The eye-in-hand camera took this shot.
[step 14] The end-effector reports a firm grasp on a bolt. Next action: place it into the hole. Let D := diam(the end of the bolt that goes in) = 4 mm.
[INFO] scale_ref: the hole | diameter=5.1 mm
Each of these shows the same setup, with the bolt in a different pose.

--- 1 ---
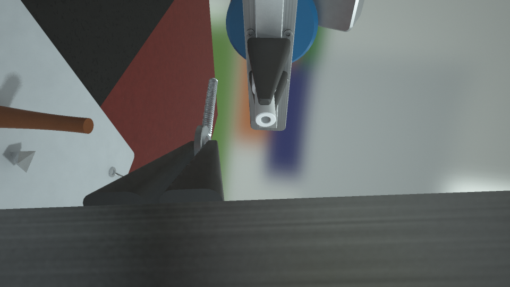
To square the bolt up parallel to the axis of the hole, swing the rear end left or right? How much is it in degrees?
0°

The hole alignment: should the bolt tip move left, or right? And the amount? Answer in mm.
Right, 25.1 mm
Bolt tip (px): (213, 81)
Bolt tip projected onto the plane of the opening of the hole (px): (213, 80)

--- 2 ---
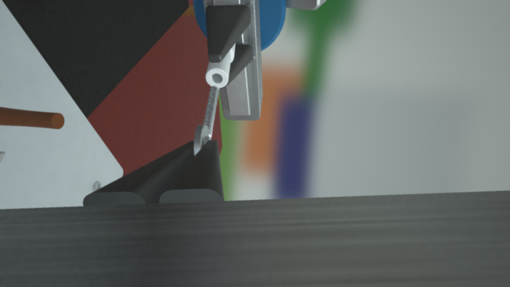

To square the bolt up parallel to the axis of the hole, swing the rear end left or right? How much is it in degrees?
0°

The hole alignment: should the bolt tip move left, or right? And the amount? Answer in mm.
0.0 mm
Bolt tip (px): (214, 89)
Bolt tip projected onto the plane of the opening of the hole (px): (216, 78)

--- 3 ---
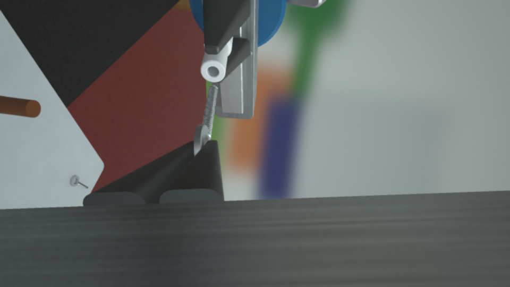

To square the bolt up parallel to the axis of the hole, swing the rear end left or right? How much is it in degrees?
Left, 1°

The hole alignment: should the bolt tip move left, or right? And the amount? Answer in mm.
Left, 1.6 mm
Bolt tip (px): (213, 88)
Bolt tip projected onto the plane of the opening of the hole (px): (214, 85)

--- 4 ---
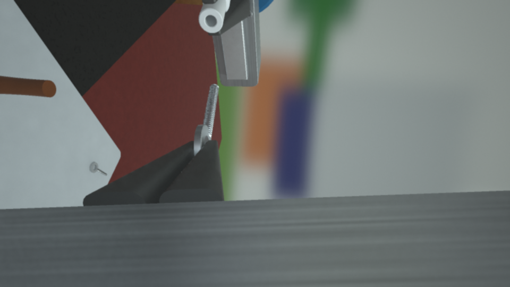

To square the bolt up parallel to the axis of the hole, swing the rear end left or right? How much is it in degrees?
0°

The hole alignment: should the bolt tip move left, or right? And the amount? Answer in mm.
Left, 7.6 mm
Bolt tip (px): (214, 87)
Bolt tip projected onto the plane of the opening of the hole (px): (218, 63)

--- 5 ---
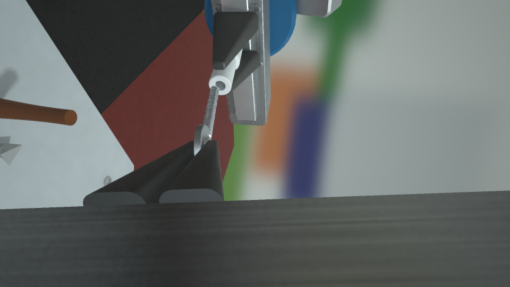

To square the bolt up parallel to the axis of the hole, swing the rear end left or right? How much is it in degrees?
Left, 4°

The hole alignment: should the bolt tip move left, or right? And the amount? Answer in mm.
Right, 1.7 mm
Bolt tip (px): (214, 89)
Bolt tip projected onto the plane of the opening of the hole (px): (217, 81)

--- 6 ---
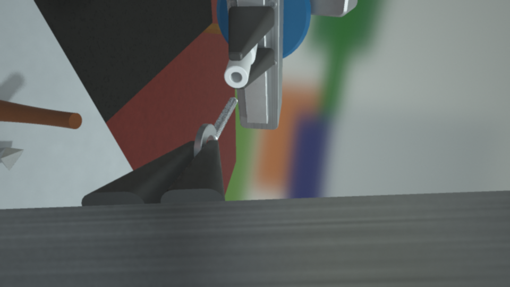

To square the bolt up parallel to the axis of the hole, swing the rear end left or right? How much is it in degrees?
Right, 8°
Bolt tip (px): (233, 100)
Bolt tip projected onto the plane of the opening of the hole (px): (234, 97)

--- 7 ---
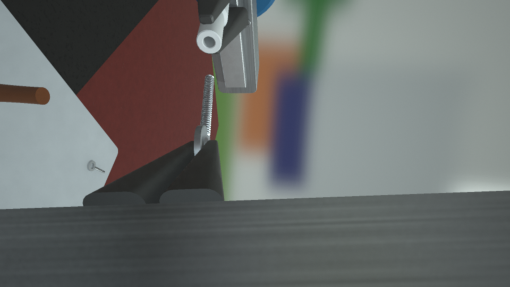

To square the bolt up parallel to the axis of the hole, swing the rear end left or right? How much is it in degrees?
Left, 3°

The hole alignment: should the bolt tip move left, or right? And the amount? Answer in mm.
Left, 2.7 mm
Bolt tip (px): (209, 77)
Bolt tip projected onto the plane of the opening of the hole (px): (211, 62)

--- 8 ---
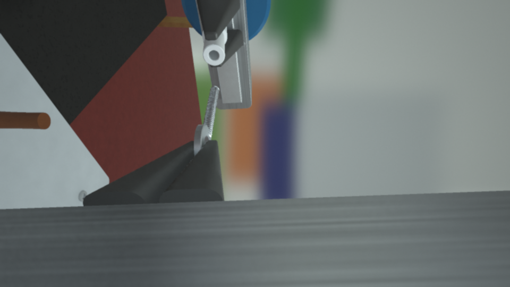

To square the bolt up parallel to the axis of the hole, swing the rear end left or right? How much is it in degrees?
Right, 5°

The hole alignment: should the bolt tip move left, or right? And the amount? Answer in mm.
Left, 1.1 mm
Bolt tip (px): (214, 89)
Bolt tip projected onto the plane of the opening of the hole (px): (215, 67)
